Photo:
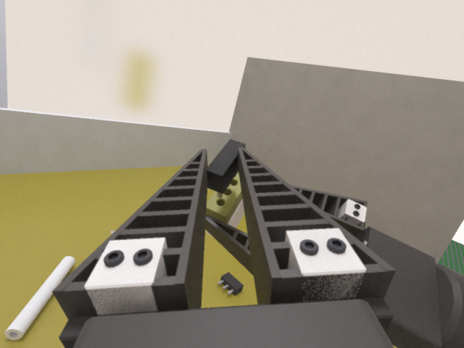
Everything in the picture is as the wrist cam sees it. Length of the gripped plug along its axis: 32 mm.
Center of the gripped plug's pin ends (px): (227, 185)
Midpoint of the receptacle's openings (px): (227, 191)
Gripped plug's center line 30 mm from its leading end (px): (226, 157)
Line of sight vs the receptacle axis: 38 deg
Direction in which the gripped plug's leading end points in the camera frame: [0.00, 0.68, 0.73]
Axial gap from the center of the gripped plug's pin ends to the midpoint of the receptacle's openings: 12.7 mm
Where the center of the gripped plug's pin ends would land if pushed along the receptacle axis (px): (227, 194)
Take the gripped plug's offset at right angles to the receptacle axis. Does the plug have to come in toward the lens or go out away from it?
out
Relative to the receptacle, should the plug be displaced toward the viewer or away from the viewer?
Away from the viewer
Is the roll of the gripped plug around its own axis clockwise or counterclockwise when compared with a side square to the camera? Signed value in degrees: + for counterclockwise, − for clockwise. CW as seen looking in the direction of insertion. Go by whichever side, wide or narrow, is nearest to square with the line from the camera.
-28
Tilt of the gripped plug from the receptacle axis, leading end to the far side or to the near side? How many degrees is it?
0 deg
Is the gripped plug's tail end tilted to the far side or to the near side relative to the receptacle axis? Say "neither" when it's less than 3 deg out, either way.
neither
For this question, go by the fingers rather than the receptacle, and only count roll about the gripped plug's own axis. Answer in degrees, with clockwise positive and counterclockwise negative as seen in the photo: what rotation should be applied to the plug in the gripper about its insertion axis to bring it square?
-30°
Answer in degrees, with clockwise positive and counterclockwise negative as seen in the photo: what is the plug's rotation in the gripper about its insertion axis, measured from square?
+30°
